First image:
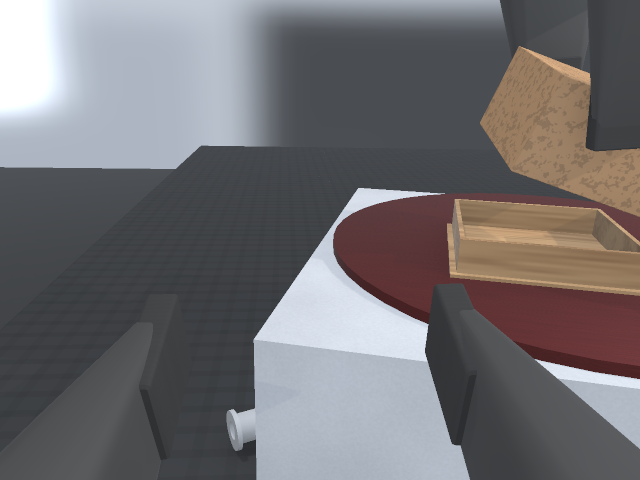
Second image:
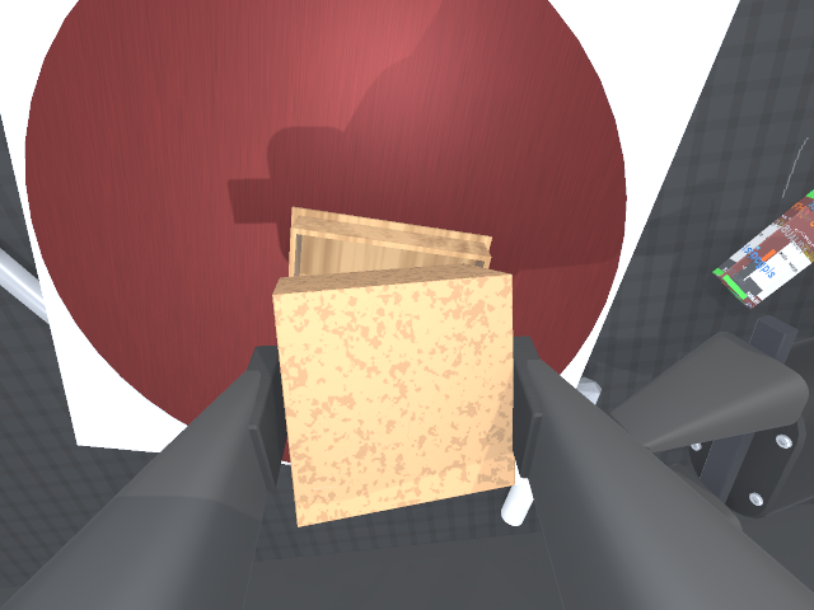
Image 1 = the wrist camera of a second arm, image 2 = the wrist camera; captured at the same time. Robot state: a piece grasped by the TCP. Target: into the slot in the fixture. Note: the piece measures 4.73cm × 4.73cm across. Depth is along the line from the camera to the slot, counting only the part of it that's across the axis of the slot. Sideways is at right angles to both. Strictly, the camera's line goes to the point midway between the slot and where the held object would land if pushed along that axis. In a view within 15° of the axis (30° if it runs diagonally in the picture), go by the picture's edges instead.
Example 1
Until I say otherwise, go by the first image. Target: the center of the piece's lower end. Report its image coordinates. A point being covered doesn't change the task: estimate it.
(556, 167)

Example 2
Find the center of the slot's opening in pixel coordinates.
(538, 222)

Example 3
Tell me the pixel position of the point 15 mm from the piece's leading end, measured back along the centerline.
(581, 126)

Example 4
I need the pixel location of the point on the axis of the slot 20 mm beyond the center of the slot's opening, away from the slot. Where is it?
(547, 166)

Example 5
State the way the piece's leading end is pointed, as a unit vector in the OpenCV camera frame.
[-0.32, 0.81, 0.49]

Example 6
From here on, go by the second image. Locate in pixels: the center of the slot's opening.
(379, 328)

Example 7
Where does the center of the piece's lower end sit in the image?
(381, 359)

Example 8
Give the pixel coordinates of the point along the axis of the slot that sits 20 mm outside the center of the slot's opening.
(377, 367)

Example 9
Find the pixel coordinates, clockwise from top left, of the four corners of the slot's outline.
(296, 233), (484, 261), (447, 404), (287, 387)

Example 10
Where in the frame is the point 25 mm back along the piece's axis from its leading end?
(401, 392)

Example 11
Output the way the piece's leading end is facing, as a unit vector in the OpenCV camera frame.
[-0.23, -0.16, 0.96]

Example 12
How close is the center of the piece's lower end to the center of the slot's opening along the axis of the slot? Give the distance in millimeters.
19.9 mm

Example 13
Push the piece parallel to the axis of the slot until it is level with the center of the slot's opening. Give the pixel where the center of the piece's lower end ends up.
(383, 321)

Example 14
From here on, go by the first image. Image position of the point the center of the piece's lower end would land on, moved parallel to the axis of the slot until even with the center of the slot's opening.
(546, 223)

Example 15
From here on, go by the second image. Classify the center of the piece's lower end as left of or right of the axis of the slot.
right

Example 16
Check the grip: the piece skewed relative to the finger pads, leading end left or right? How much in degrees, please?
left, 11°

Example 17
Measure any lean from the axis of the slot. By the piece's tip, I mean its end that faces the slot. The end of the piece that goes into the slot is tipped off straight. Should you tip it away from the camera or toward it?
toward

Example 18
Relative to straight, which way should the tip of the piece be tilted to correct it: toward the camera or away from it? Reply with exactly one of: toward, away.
toward

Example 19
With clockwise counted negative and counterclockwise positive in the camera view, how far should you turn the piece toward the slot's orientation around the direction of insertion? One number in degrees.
-10°

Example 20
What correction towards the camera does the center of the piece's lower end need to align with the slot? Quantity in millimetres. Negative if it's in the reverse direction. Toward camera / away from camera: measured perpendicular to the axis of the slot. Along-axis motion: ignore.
-2.7

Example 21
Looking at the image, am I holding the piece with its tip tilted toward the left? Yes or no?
Yes

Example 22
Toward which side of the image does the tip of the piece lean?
Left

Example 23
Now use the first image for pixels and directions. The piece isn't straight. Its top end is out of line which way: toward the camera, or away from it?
toward
